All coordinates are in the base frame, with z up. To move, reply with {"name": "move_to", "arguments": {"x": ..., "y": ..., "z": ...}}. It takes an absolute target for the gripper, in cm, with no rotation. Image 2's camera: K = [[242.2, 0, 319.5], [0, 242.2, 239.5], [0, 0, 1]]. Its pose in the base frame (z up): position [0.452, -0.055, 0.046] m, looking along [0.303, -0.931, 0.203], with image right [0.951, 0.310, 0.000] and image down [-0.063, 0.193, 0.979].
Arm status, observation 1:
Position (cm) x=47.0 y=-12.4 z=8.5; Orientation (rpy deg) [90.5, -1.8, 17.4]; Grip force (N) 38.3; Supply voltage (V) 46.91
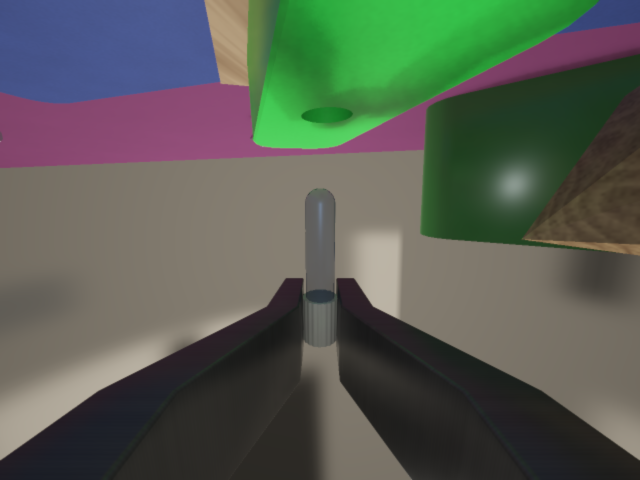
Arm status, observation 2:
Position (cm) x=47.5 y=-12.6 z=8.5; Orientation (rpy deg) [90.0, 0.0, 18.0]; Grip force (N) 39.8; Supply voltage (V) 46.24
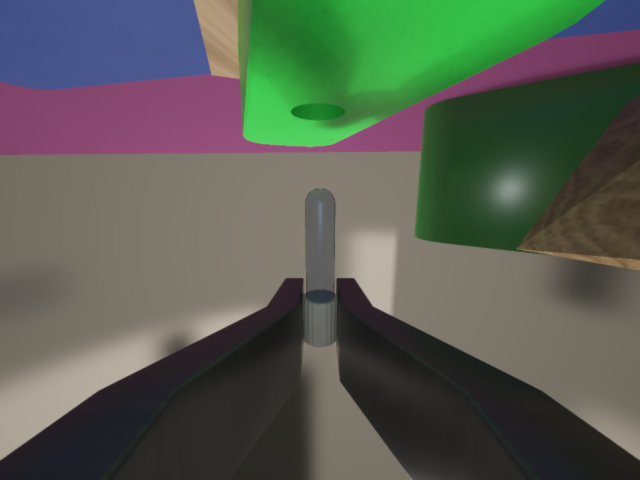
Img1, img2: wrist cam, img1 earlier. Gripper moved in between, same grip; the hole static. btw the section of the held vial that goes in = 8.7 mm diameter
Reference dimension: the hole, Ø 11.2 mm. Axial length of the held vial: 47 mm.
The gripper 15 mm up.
{"name": "move_to", "arguments": {"x": 47.5, "y": -12.6, "z": 10.0}}

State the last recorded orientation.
[90.0, 0.0, 18.0]
